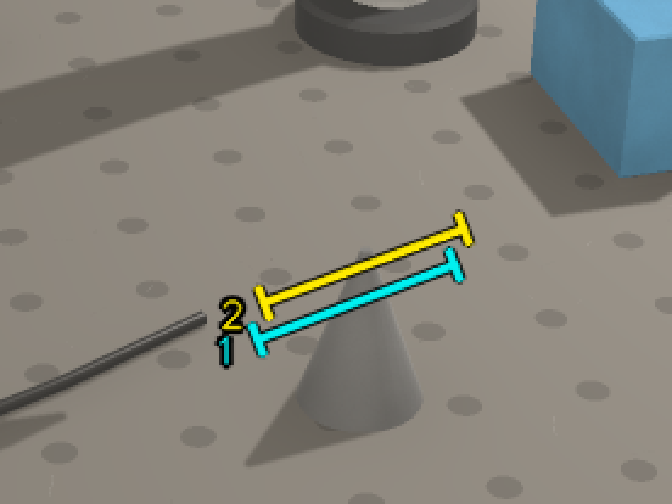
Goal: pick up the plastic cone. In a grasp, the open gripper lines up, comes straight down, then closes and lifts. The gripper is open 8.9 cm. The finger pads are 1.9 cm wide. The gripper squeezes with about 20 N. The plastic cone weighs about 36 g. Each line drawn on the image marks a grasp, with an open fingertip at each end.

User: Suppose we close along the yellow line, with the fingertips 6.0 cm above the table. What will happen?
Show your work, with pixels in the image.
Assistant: Open fingertips: (263, 302) and (463, 229)
Way in: clear.
The fingers overlap it by 0.4 cm from their tips.
Width at the pads: 0.5 cm
Once gripped, the pads press on it about 20° from head-on.
Weight: about 36 g
Center of mass: (361, 356), 0.0 cm horizontally from the middle of where it's gripped
The pads can hold that.
Answer: It's held firmly, and lifts cleanly.
